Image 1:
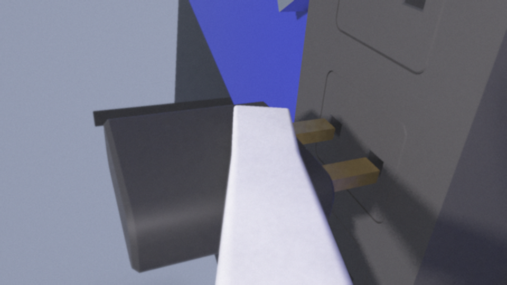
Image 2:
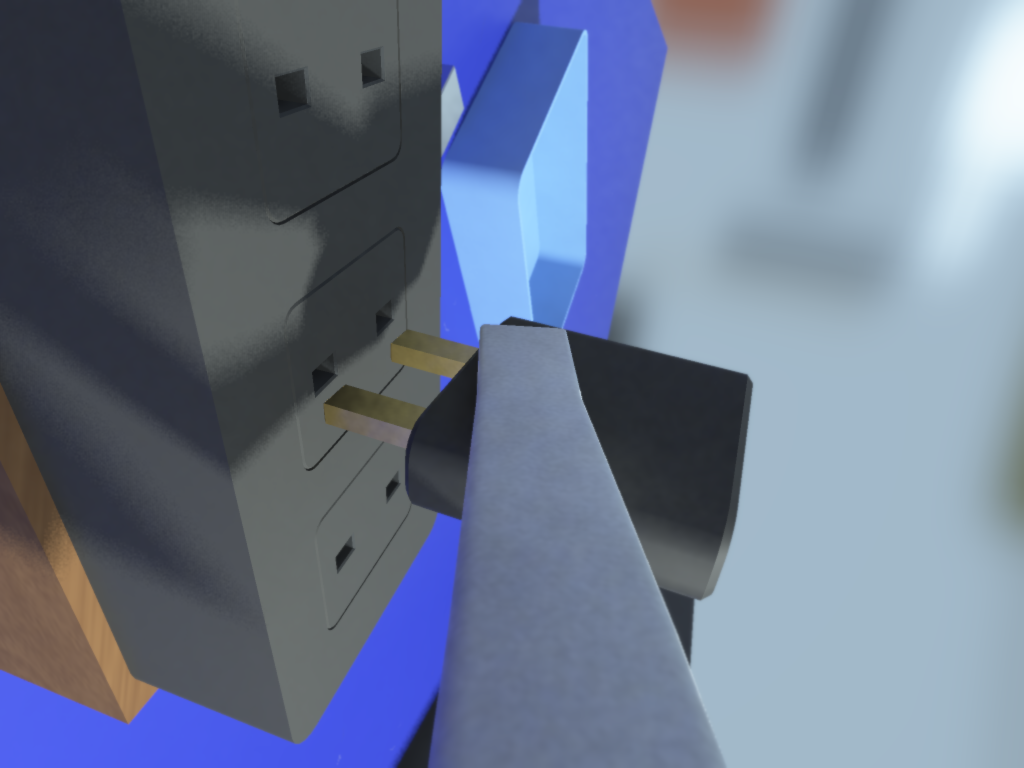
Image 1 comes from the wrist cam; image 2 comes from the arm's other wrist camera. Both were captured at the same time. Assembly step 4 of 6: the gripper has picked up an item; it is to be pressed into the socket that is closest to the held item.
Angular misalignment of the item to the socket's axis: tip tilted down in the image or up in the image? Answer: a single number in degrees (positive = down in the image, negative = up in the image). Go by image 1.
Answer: -1
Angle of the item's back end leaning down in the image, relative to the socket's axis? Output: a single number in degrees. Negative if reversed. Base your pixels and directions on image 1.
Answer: 1
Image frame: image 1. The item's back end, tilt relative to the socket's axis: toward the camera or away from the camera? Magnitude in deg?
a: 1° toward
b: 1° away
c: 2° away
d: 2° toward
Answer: d
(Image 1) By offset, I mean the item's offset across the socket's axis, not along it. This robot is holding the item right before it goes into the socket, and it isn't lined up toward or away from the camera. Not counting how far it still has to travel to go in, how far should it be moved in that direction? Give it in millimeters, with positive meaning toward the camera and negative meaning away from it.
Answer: -5.2 mm
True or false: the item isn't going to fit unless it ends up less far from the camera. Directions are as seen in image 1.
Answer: False
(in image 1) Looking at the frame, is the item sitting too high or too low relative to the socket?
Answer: Too low
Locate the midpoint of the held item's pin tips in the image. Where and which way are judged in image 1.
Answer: [349, 147]
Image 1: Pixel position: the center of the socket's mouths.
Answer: [352, 143]
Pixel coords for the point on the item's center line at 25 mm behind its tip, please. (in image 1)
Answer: [270, 161]
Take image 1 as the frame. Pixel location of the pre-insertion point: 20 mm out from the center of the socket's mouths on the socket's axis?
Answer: [292, 152]
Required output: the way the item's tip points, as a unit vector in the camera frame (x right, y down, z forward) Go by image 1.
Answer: [0.92, -0.14, 0.36]
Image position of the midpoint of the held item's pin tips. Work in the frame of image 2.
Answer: [367, 371]
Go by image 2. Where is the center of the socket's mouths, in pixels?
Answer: [357, 343]
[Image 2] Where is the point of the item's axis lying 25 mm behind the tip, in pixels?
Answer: [497, 408]
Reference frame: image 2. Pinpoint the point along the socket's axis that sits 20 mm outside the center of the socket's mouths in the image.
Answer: [458, 367]
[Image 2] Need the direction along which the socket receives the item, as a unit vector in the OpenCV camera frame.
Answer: [-0.95, -0.23, 0.23]
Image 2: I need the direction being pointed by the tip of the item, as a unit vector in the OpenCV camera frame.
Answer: [-0.93, -0.26, 0.25]
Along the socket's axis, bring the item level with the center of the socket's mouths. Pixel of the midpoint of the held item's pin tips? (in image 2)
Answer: [344, 365]
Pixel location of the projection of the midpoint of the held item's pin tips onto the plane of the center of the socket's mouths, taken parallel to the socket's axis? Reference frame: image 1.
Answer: [363, 145]
